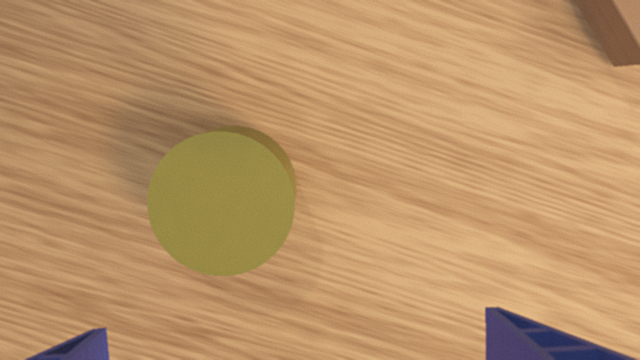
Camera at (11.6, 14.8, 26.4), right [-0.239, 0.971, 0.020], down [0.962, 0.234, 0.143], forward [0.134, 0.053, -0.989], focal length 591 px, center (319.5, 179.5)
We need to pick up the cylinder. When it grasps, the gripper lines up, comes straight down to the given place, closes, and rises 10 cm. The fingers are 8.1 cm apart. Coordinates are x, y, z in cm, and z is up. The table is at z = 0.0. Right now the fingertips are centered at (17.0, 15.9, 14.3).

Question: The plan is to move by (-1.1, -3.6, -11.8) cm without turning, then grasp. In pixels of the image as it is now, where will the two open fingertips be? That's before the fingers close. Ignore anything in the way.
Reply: (123, 189) and (322, 179)

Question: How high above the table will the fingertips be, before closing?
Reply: 2.5 cm

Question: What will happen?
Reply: It's held firmly, and lifts cleanly.

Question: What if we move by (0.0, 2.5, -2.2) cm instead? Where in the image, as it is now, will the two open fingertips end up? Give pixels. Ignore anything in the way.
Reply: (236, 346) and (553, 328)

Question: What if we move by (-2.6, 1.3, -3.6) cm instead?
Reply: (218, 223) and (517, 208)
